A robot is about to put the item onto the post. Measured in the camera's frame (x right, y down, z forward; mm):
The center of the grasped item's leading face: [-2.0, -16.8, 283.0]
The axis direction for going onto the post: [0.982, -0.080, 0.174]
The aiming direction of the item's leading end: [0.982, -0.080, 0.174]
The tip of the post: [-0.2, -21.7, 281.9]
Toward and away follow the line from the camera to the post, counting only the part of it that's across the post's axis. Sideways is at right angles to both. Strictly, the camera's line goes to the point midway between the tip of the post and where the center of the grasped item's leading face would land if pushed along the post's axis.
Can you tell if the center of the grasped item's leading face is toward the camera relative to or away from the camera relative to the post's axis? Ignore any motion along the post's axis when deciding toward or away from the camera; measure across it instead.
Away
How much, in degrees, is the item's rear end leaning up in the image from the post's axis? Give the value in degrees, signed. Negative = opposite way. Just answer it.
0
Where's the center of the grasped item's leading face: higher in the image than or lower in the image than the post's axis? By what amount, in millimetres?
4.8 mm lower
